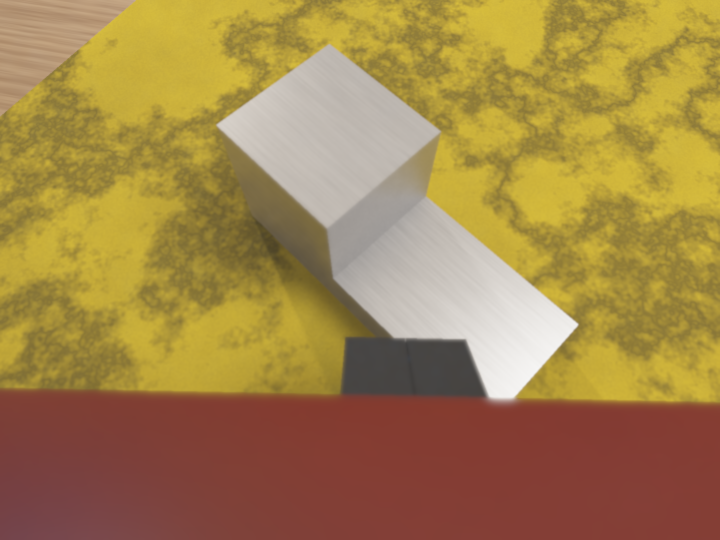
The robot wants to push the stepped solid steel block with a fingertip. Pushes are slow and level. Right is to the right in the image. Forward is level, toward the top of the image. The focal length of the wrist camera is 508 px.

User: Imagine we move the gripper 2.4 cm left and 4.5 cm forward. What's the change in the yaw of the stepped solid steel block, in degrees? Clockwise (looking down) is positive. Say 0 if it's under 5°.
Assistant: 23

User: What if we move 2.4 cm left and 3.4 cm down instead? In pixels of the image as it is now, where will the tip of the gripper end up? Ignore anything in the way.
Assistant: (313, 388)
